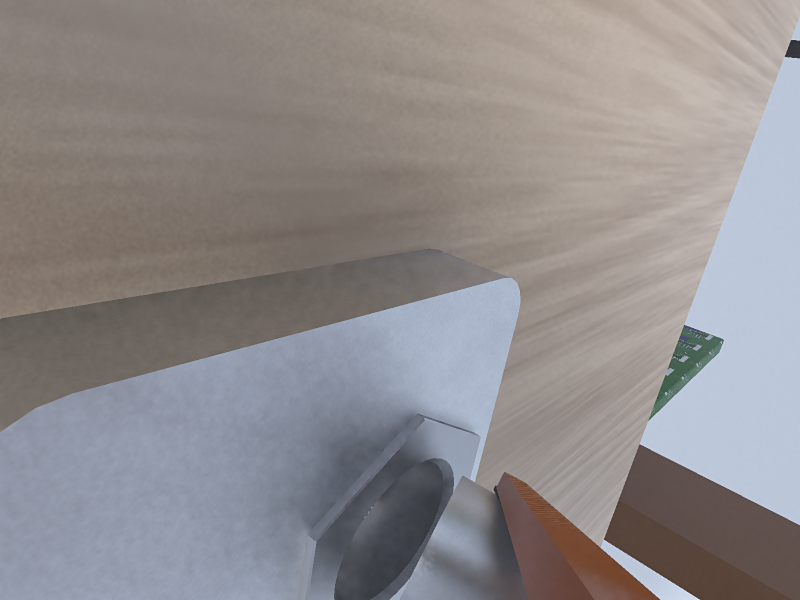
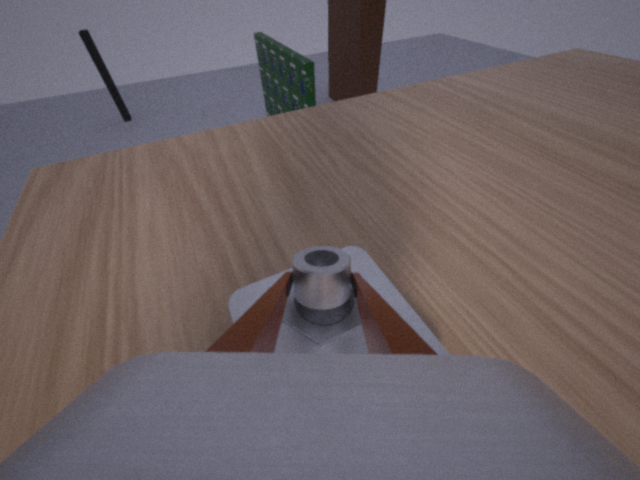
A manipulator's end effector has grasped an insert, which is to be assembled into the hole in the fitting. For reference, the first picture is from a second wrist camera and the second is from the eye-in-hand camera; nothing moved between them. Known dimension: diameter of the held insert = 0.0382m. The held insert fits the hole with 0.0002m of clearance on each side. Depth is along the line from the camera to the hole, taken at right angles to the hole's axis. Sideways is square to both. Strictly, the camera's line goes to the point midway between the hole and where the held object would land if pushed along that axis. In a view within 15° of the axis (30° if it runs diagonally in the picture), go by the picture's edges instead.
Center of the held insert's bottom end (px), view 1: (425, 549)
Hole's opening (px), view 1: (399, 537)
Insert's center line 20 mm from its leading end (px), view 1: (503, 597)
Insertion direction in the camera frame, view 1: [-0.74, -0.35, 0.57]
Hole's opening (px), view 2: (324, 297)
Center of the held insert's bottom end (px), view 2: (322, 291)
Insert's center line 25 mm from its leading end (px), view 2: (321, 259)
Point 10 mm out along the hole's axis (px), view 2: (324, 289)
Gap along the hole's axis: 7.0 mm
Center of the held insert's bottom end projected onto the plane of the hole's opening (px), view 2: (322, 297)
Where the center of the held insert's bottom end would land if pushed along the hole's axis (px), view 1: (403, 532)
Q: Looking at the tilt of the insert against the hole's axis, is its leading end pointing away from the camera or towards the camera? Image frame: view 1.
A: Towards
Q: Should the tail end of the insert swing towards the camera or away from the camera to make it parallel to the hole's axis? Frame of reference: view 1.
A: Towards
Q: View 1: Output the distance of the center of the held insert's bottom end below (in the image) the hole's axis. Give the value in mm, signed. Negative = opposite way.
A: -1.4
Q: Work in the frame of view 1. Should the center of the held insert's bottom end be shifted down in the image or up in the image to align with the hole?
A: Down
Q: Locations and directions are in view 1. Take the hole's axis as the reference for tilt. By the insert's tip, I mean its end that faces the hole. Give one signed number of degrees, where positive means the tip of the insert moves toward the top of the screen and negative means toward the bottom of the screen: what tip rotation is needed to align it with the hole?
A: 7
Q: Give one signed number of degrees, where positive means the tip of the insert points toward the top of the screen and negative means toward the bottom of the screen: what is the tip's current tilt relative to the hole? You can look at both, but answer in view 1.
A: -7
